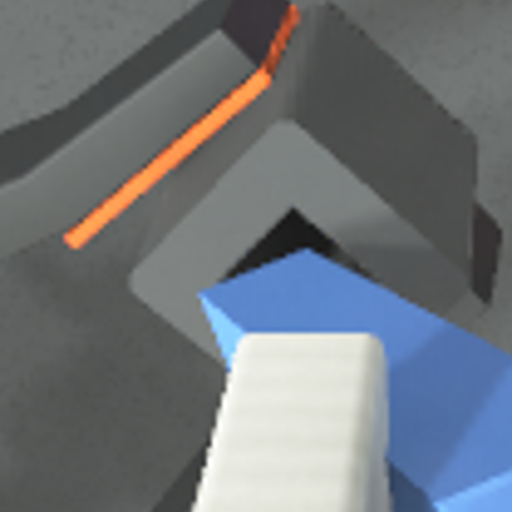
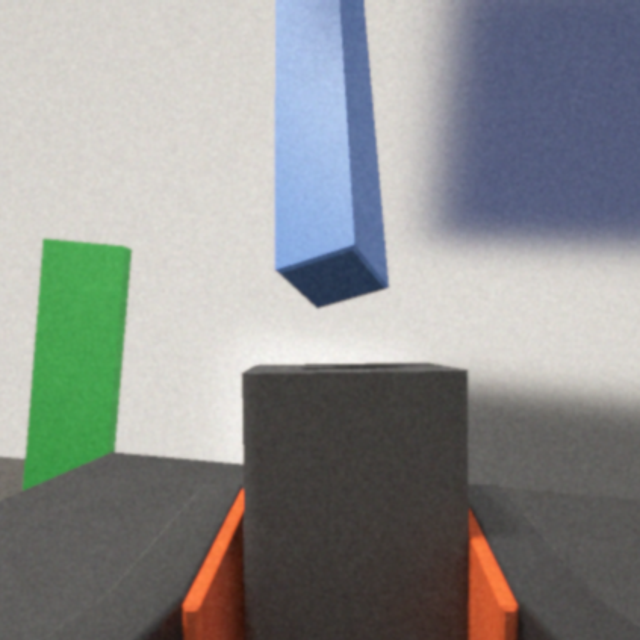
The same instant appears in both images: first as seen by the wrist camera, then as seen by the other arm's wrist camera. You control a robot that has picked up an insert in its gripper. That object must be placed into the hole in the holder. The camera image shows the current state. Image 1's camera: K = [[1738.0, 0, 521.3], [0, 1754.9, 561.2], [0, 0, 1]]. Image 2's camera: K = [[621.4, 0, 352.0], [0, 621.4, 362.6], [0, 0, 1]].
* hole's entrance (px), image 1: (299, 284)
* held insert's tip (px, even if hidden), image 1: (273, 324)
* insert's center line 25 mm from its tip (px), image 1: (332, 370)
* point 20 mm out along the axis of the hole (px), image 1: (273, 392)
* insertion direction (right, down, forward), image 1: [0.01, -0.59, 0.81]
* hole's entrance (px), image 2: (348, 366)
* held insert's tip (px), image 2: (333, 281)
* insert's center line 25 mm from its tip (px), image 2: (327, 129)
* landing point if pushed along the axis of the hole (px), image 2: (334, 366)
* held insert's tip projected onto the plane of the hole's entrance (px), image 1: (287, 271)
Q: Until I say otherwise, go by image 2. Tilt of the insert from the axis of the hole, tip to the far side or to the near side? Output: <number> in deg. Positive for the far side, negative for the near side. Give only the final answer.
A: -27
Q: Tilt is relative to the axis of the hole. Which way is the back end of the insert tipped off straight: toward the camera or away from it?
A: The back end is tipped away from the camera.
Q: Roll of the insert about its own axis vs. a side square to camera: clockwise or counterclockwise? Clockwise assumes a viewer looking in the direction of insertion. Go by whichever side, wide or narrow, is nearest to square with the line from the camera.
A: clockwise
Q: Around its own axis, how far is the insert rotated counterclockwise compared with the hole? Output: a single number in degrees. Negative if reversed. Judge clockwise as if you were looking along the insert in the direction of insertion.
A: -29
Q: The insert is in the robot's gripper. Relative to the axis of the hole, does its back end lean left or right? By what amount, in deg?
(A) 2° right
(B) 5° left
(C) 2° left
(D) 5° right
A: C
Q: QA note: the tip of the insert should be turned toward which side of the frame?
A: Left
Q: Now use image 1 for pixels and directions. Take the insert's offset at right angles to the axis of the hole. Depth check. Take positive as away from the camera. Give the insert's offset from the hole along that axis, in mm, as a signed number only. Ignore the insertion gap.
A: -1.0
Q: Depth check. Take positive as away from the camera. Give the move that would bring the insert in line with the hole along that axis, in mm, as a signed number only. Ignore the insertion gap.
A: +1.0
